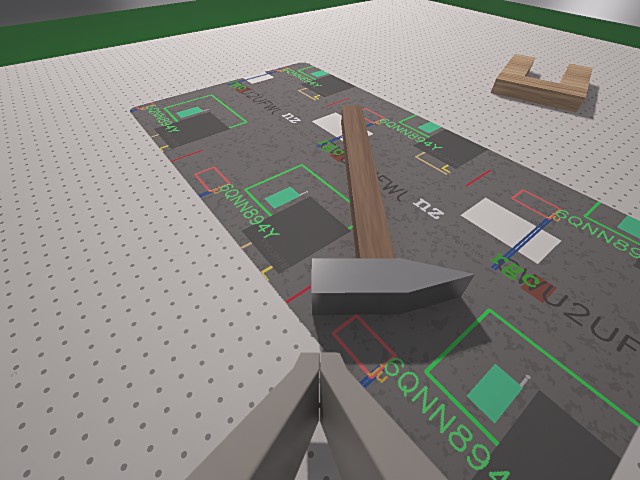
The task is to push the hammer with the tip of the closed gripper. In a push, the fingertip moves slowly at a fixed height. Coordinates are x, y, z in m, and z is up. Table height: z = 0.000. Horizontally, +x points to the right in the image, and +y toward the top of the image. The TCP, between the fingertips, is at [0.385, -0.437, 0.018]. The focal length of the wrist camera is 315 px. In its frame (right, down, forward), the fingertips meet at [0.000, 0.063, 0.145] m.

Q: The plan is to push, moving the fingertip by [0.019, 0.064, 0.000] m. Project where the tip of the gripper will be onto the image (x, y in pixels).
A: [351, 266]

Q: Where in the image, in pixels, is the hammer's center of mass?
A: [372, 265]

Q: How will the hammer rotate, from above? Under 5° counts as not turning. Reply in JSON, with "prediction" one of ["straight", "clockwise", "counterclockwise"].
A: {"prediction": "clockwise"}
